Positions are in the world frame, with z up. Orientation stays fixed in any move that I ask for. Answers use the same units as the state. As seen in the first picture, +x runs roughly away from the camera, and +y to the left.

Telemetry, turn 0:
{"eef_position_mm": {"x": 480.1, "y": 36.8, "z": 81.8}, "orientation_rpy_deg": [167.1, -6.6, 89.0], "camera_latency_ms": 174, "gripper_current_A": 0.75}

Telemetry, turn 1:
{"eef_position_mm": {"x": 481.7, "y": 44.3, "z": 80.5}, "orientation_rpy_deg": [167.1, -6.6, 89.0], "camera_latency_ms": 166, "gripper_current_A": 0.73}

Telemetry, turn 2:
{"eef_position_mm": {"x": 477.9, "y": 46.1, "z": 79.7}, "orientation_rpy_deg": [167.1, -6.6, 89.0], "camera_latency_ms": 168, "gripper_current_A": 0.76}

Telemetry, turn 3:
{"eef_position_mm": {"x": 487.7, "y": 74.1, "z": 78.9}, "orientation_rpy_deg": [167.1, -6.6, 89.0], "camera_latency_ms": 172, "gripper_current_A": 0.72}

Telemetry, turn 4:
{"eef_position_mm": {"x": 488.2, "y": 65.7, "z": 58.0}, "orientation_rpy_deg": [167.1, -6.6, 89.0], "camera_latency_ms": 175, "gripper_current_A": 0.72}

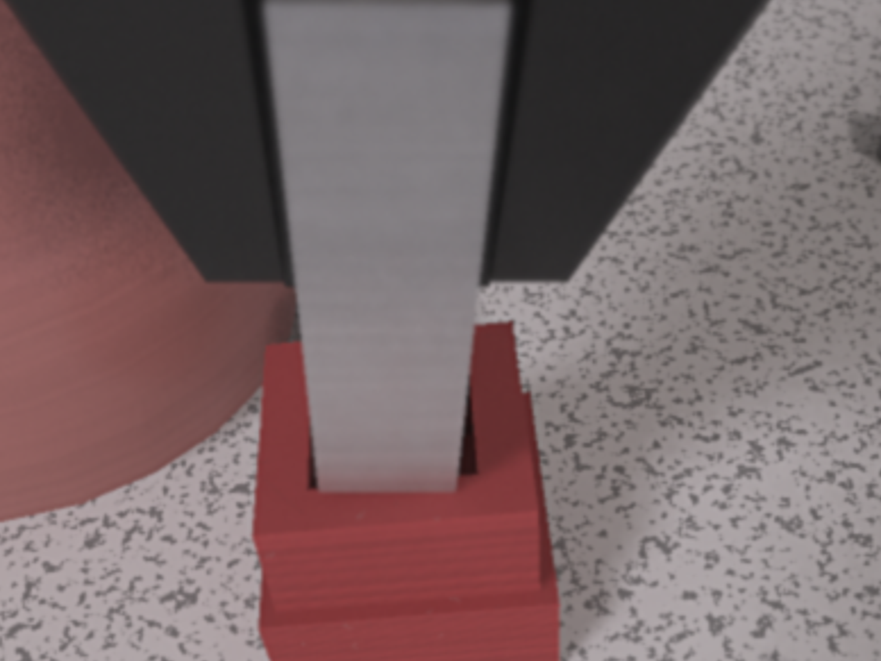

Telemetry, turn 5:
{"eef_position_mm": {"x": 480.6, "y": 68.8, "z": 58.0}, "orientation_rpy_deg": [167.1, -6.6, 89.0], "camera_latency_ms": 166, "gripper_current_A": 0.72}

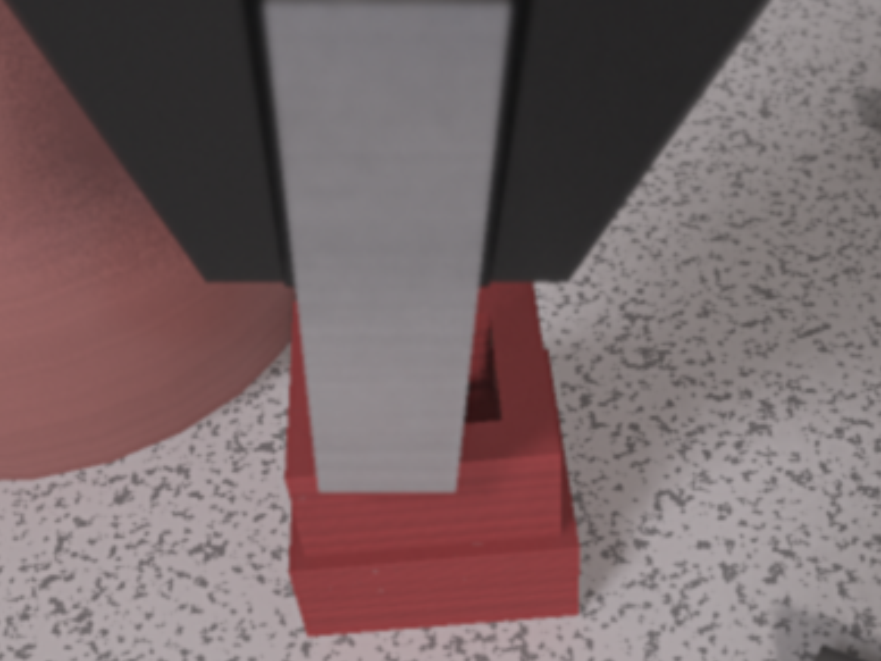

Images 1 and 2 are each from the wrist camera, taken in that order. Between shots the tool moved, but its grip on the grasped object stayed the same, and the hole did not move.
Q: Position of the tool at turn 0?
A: {"x": 480.1, "y": 36.8, "z": 81.8}

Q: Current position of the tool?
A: {"x": 480.6, "y": 68.8, "z": 58.0}

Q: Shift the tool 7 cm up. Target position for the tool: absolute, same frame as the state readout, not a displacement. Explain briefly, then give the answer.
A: Now at {"x": 480.6, "y": 68.8, "z": 58.0}
Move by {"x": 0.0, "y": 0.0, "z": 70.0}
x: 480.6 + 0.0 = 480.6
y: 68.8 + 0.0 = 68.8
z: 58.0 + 70.0 = 128.0
So: {"x": 480.6, "y": 68.8, "z": 128.0}
